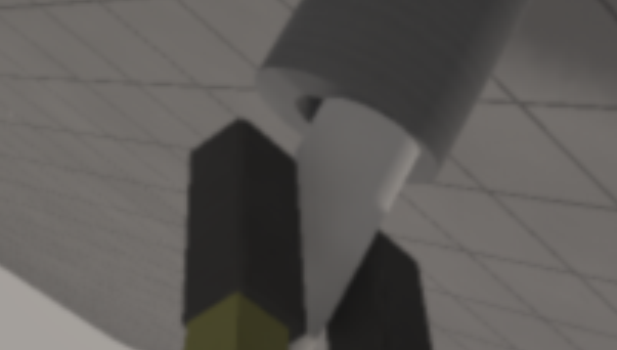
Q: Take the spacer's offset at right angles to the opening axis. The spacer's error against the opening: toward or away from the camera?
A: Toward
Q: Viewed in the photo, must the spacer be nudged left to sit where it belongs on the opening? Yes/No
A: Yes
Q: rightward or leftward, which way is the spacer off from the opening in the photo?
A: rightward
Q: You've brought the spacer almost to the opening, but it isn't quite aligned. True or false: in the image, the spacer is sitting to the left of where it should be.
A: False
